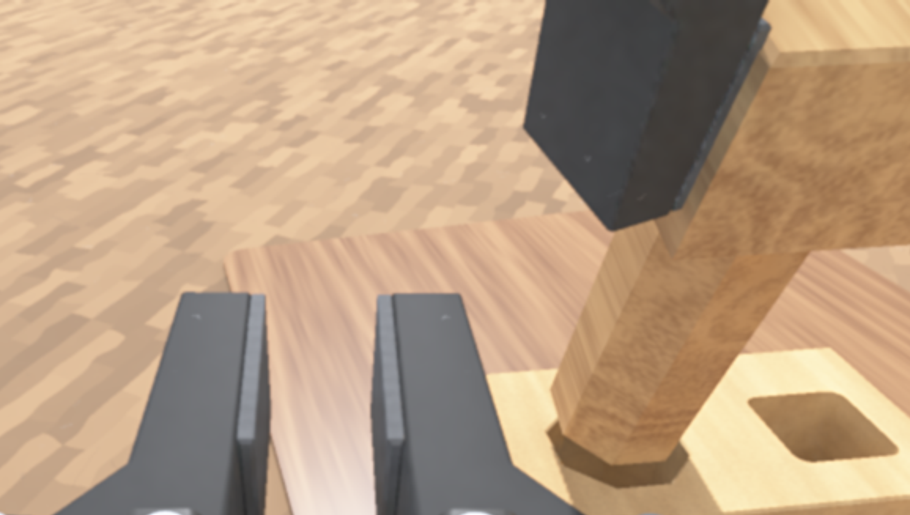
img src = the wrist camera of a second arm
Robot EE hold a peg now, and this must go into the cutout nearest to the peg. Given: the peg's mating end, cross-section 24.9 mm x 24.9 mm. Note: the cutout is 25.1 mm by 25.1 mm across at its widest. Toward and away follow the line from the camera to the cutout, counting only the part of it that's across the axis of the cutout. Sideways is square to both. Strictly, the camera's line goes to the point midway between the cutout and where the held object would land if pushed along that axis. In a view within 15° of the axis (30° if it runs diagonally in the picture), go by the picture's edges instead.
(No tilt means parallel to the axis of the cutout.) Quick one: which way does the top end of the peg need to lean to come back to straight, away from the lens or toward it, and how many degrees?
Away from the lens, 18°

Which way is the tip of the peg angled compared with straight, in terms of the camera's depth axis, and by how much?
Away from the camera, 18°

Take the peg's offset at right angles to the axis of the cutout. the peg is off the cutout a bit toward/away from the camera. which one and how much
away, 2.5 mm

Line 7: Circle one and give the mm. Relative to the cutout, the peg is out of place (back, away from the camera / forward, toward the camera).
Back, away from the camera, 2.5 mm

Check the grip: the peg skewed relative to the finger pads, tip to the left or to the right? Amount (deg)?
0°

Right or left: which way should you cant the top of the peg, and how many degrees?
Left, 10 degrees

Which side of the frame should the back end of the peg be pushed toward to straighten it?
Left
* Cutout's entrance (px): [617, 442]
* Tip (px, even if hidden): [616, 410]
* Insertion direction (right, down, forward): [0.02, 0.83, 0.55]
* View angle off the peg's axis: 38°
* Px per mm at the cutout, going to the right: 5.4
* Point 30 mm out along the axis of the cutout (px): [646, 309]
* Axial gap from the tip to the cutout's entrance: 5.8 mm
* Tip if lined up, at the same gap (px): [622, 418]
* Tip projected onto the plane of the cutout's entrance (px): [611, 433]
